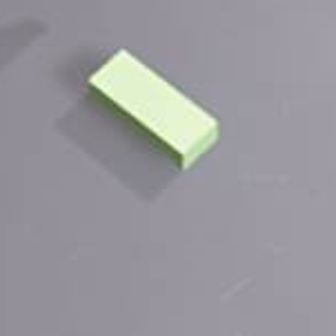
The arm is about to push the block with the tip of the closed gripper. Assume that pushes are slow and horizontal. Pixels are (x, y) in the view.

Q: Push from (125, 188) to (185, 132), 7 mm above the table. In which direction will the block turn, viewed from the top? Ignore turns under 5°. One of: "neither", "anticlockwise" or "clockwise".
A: anticlockwise
